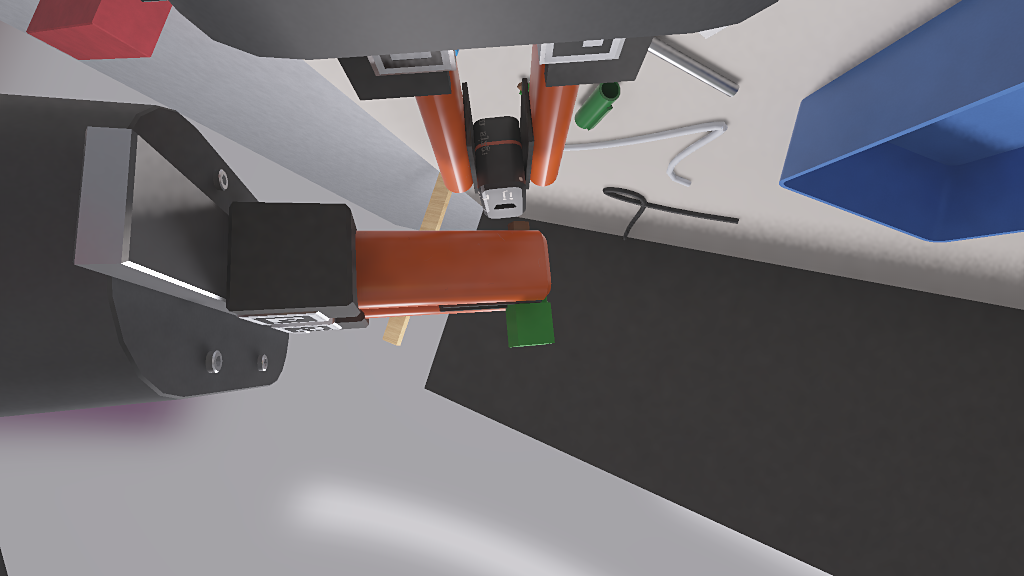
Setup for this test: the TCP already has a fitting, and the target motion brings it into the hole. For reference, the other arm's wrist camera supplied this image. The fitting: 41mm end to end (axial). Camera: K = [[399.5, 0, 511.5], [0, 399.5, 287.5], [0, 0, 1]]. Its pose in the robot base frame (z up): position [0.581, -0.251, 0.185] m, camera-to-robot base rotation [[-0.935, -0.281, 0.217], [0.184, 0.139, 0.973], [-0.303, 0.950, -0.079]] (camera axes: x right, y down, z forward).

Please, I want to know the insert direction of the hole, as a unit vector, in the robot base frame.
[0.40, 0.03, -0.92]
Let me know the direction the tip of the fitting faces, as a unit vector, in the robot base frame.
[0.40, 0.01, -0.92]
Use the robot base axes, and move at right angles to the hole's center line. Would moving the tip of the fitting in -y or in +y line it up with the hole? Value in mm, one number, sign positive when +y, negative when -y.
+7.1
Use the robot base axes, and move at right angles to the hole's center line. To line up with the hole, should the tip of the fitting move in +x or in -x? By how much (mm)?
+x, 5.1 mm
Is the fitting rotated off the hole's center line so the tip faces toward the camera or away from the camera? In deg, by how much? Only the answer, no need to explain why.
Toward, 1°
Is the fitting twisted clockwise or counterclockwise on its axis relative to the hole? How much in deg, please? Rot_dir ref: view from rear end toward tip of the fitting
Clockwise, 20°
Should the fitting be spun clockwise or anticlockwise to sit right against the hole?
anticlockwise
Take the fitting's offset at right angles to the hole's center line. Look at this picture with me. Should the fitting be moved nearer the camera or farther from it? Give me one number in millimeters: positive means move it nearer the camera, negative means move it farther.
-7.9 mm
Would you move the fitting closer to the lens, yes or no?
No
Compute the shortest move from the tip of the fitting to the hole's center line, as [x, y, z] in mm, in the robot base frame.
[5.1, 7.1, 2.4]
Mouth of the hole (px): (505, 206)
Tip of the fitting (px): (519, 222)
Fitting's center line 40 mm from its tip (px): (530, 340)
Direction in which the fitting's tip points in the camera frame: [-0.09, -0.98, 0.17]
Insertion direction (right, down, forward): [-0.09, -0.98, 0.19]
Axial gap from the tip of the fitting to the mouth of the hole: 9.7 mm
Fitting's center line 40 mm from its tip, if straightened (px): (531, 340)
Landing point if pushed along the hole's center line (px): (516, 196)
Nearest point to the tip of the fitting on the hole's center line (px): (507, 231)
